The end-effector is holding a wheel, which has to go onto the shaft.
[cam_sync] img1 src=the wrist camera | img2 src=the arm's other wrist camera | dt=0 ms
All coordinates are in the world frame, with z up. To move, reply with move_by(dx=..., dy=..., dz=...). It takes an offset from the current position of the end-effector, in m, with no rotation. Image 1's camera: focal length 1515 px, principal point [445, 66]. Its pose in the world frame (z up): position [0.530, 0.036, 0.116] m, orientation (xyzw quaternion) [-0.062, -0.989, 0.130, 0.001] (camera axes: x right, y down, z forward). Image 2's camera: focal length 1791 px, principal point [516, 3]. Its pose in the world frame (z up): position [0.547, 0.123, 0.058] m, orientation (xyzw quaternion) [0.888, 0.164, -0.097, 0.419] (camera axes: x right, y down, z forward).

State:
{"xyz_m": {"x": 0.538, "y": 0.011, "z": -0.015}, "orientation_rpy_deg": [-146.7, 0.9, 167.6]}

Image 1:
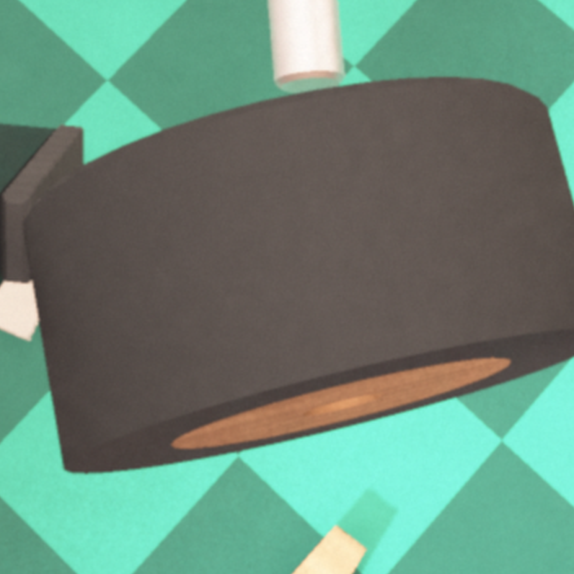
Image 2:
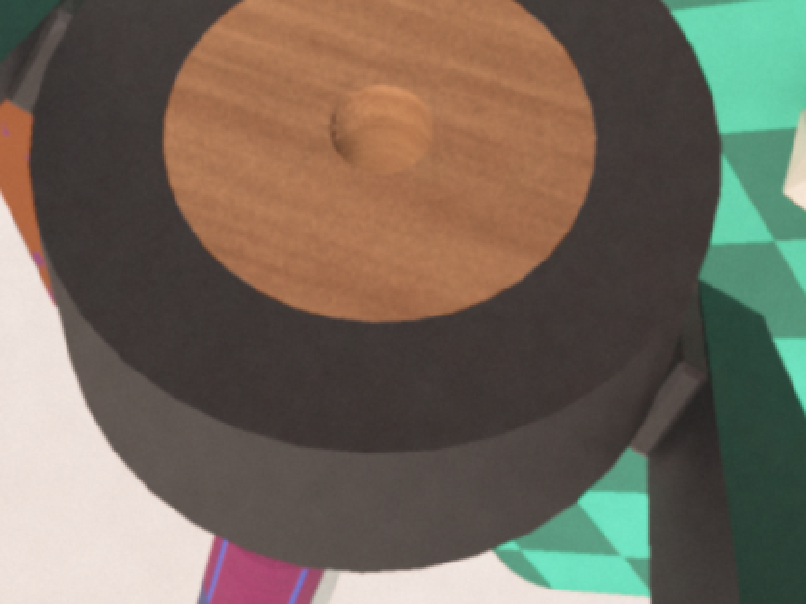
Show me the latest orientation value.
[-146.7, 0.9, 167.6]
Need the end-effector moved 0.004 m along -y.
move_by(dx=0.000, dy=-0.004, dz=0.000)
